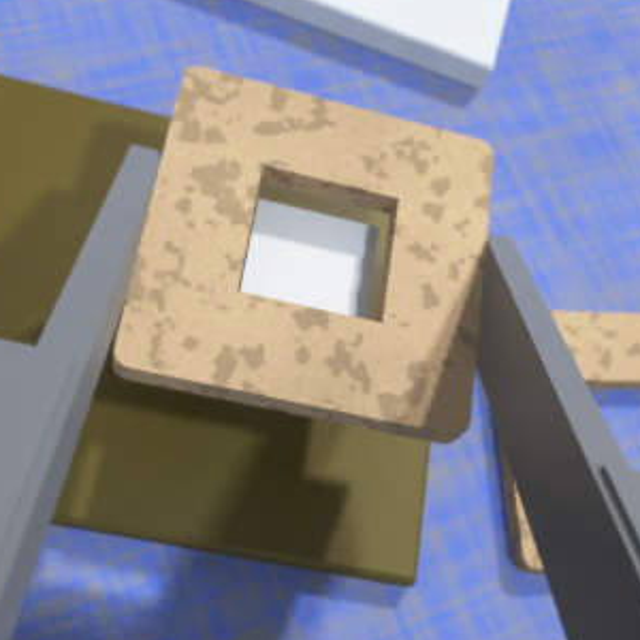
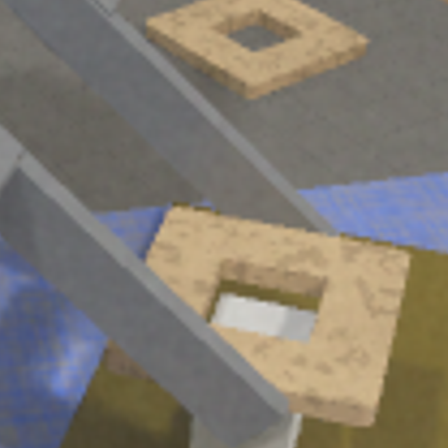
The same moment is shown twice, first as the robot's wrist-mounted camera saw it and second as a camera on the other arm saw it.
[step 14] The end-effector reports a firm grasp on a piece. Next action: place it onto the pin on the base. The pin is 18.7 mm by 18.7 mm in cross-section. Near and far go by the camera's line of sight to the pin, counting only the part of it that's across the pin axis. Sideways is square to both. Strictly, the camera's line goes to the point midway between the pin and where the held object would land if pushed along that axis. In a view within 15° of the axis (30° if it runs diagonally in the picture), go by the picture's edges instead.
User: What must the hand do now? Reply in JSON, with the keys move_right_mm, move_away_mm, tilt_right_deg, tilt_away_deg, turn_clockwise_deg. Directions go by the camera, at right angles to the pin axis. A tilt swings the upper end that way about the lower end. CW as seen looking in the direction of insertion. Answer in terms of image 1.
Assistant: {"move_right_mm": 0.0, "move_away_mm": -0.1, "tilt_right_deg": 0, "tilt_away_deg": 0, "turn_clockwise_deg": 0}
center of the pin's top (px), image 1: [310, 267]
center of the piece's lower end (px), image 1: [314, 257]
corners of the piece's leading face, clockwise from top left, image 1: [182, 81], [484, 159], [457, 448], [108, 376]
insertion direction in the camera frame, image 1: [-0.26, 0.40, 0.88]
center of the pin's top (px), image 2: [259, 332]
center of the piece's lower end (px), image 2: [261, 319]
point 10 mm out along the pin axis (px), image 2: [265, 289]
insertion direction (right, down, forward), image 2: [-0.02, 0.78, 0.62]
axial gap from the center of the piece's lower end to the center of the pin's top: 3.1 mm
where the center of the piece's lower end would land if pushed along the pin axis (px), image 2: [260, 332]
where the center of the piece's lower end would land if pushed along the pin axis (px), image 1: [310, 266]
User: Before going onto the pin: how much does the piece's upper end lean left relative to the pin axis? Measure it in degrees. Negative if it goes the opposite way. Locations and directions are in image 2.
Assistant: 0
